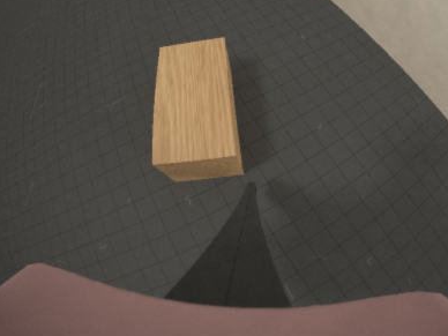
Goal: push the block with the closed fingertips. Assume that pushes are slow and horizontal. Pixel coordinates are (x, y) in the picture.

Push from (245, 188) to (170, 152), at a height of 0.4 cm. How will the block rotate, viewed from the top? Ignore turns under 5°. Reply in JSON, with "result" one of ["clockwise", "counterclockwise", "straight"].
{"result": "clockwise"}
